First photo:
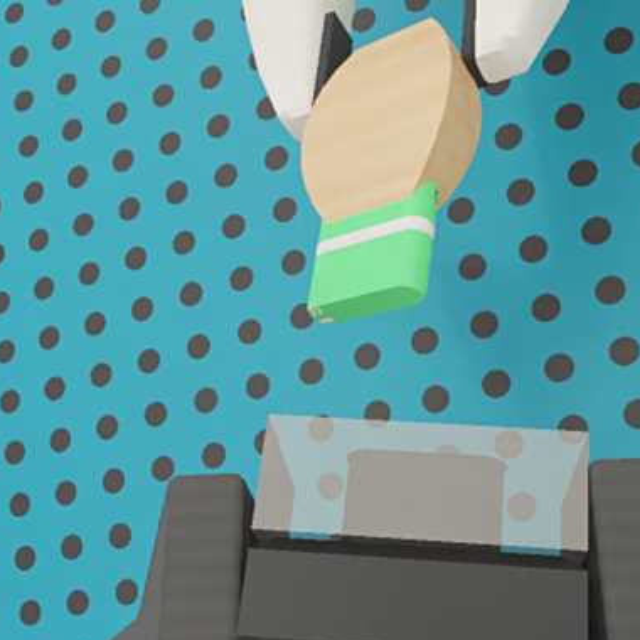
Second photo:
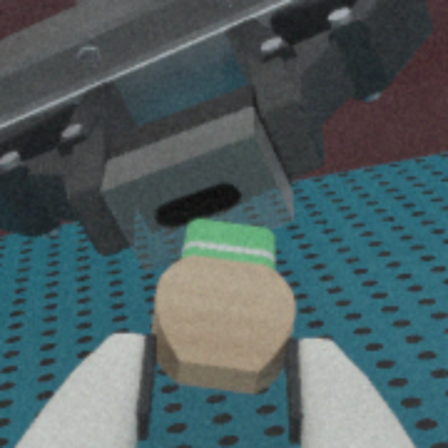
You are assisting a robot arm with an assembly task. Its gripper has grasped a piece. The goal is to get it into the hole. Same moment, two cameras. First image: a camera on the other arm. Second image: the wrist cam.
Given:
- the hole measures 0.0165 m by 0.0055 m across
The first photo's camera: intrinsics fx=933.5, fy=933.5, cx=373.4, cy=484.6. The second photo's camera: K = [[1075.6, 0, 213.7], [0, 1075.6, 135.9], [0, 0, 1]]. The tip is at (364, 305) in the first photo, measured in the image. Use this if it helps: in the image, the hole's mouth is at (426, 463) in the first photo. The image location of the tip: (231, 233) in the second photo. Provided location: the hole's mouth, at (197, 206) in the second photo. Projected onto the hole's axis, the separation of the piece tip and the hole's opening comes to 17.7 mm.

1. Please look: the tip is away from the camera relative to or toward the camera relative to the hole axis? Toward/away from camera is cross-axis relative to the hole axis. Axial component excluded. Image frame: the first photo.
toward

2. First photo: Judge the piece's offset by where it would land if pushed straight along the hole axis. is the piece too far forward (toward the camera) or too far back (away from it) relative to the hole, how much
too far forward, 2.0 mm

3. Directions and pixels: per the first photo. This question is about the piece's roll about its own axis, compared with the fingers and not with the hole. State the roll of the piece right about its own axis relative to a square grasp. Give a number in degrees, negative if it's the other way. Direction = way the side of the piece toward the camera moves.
-6

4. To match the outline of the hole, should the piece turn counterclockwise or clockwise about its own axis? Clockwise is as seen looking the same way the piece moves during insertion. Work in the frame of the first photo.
counterclockwise

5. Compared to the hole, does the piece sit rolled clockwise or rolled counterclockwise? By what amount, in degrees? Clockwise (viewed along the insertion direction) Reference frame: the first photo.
clockwise, 30 deg

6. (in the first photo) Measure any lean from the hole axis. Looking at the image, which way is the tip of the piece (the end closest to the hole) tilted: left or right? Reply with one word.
left

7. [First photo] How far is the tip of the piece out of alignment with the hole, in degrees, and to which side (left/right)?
2 degrees, left

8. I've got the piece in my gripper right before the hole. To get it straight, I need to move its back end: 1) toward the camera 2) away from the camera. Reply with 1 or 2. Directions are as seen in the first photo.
2

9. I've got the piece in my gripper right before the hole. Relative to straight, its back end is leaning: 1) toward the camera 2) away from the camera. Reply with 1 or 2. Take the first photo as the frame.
1
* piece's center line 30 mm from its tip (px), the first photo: (395, 93)
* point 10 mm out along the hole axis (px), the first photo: (432, 381)
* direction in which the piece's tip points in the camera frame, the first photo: [-0.12, 0.93, -0.34]
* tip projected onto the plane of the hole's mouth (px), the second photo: (232, 181)
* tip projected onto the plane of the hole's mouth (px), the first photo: (349, 449)

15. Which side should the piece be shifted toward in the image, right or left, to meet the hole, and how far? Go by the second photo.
Left, 6.2 mm
